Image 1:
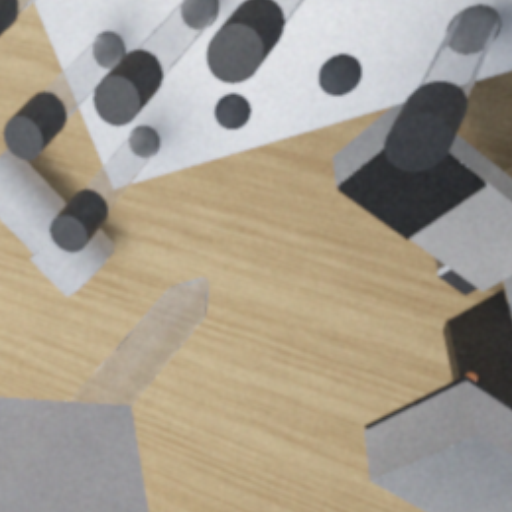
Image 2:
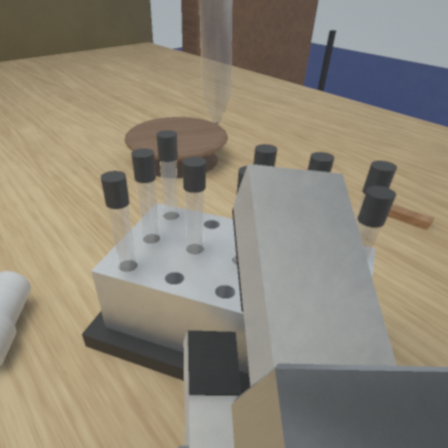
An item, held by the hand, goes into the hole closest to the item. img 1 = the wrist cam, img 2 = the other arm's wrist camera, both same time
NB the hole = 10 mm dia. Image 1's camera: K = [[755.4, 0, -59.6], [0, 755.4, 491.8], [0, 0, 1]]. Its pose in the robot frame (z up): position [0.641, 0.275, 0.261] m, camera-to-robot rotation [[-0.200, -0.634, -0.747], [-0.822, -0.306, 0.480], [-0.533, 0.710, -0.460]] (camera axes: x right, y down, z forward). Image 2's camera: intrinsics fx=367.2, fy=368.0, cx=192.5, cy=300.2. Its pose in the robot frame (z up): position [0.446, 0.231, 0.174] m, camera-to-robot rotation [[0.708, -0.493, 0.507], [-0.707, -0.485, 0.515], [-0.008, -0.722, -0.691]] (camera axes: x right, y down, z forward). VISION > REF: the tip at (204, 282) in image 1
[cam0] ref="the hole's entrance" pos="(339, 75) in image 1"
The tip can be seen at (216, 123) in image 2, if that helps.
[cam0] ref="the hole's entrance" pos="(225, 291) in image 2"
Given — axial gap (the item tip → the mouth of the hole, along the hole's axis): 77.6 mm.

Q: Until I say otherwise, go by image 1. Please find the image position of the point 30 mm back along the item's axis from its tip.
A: (129, 369)
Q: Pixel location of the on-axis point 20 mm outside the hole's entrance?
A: (314, 115)
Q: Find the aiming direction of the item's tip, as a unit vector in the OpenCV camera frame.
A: [0.61, -0.66, 0.44]
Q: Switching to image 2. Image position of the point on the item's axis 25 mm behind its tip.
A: (216, 29)
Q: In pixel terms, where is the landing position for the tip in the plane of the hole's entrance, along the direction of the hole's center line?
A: (210, 294)
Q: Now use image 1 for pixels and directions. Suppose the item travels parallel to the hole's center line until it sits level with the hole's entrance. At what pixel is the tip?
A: (319, 101)
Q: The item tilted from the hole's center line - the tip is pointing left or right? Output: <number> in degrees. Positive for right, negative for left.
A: +5
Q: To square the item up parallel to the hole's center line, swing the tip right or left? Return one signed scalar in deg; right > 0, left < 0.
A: -5
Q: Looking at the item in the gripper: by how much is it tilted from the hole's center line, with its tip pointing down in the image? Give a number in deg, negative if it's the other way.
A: +1
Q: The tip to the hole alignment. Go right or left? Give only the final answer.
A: Right
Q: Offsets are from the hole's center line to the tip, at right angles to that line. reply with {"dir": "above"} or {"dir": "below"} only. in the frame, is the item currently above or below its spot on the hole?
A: {"dir": "below"}
